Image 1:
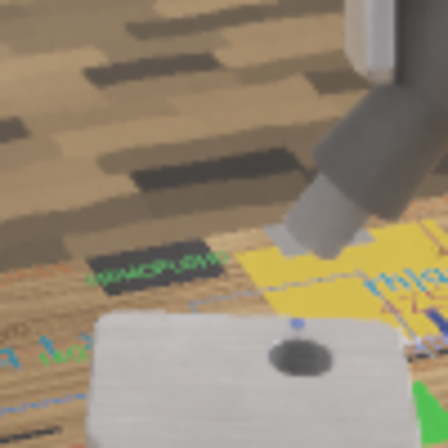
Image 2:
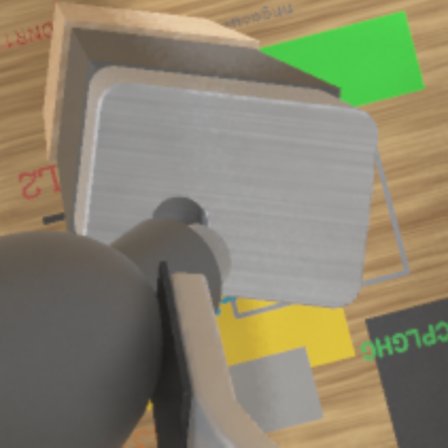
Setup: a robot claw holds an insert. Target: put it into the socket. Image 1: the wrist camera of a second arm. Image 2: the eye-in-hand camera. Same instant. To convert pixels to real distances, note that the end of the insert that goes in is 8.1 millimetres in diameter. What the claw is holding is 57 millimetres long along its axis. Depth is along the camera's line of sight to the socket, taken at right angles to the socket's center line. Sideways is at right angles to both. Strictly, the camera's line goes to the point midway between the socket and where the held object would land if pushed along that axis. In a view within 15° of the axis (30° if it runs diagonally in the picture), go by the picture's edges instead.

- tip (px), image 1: [309, 238]
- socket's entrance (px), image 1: [300, 356]
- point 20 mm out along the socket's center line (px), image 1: [307, 222]
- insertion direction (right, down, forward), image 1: [0.01, 0.94, 0.35]
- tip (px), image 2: [202, 256]
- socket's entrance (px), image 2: [180, 226]
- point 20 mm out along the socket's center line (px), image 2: [204, 271]
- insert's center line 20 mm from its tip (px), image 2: [124, 301]
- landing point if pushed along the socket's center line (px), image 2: [179, 215]
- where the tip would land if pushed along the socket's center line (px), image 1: [303, 363]

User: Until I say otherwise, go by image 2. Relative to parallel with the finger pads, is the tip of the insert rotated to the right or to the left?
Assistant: right

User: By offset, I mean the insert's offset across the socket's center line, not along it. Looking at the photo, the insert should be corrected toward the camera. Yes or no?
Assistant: No

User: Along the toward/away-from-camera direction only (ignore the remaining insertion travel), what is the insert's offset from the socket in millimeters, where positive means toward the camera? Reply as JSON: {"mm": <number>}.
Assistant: {"mm": 1.3}

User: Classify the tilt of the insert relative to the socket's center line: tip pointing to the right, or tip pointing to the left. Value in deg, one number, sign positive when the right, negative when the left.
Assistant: 30

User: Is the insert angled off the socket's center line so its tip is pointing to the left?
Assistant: no

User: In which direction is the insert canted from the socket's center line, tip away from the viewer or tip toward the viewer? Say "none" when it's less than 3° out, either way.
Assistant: away
